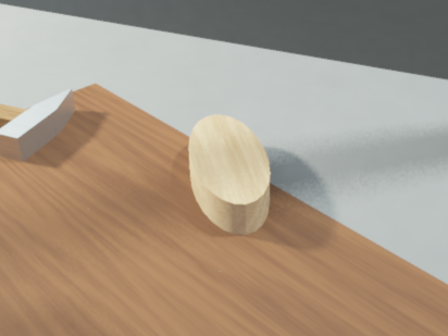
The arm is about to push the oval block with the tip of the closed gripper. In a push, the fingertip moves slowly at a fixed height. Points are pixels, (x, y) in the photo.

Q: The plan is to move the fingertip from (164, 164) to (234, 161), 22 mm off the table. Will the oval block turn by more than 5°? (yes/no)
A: no
